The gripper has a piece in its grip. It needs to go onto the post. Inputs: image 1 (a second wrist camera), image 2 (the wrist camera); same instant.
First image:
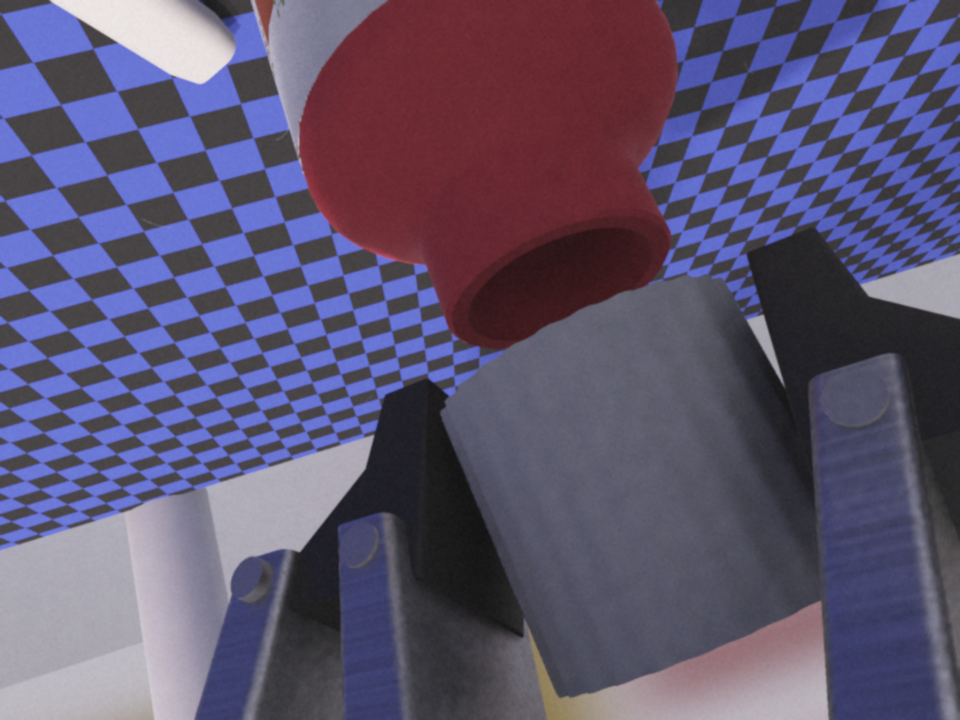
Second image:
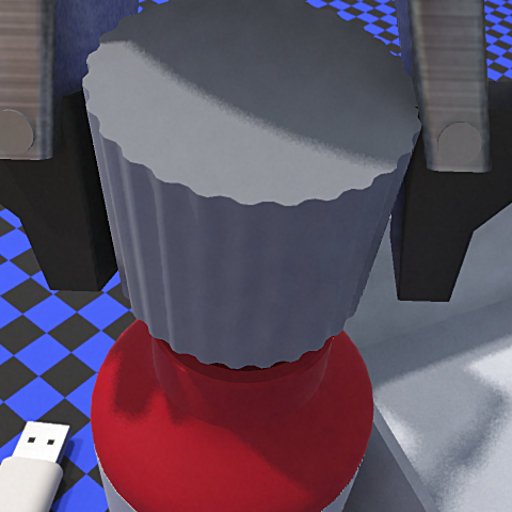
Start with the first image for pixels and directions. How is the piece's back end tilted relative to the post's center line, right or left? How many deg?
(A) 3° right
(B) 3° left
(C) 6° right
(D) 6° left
A
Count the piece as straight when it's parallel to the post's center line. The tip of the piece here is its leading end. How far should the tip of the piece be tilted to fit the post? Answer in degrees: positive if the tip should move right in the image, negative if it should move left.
+3°
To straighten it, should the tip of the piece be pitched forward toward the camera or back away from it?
The tip should be pitched back away from the camera.
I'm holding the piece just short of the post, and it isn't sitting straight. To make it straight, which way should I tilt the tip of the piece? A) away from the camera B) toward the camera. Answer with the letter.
A
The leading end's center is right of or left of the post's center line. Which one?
left
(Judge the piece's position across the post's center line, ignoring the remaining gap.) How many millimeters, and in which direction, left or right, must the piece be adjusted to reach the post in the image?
0.8 mm, right
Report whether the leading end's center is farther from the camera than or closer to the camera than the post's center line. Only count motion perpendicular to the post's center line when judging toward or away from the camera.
closer
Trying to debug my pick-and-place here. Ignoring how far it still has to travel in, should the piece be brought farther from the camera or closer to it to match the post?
Farther
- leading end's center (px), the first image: [583, 358]
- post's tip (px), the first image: [561, 289]
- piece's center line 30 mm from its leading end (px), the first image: [710, 619]
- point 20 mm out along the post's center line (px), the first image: [628, 443]
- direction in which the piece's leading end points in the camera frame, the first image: [-0.39, -0.88, 0.29]
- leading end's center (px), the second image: [247, 259]
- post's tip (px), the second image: [246, 307]
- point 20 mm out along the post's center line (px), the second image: [254, 208]
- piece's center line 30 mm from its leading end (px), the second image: [260, 86]
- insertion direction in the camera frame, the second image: [-0.17, 0.70, 0.69]
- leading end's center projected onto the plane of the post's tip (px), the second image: [243, 302]
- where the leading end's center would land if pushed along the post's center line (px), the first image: [553, 289]
